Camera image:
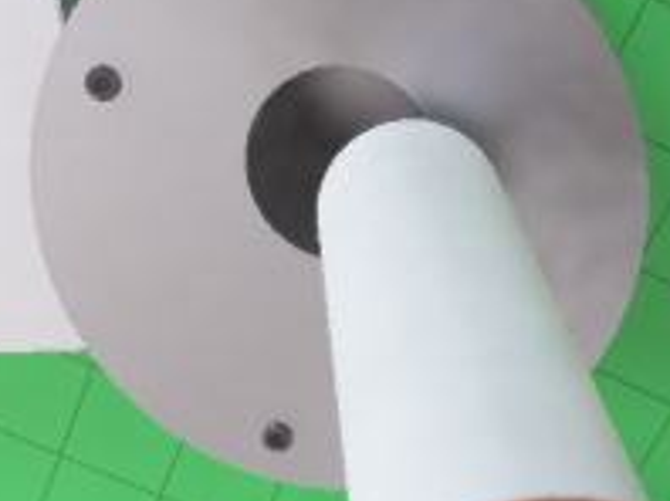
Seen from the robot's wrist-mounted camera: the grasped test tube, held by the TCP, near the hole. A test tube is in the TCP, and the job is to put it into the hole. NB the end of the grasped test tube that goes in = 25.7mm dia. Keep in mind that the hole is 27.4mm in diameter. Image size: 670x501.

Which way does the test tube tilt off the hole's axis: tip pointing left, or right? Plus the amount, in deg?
8.2° left
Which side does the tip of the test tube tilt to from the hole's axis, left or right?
left
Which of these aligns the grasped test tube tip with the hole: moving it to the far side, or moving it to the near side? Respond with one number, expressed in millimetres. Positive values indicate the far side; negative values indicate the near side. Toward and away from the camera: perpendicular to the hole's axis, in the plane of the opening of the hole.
-1.8
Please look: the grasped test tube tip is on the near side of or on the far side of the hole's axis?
far side
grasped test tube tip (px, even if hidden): (410, 211)
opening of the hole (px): (342, 166)
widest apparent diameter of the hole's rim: 200 px
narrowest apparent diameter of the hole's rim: 190 px
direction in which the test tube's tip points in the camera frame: [-0.12, -0.54, 0.83]
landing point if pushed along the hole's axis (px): (412, 199)
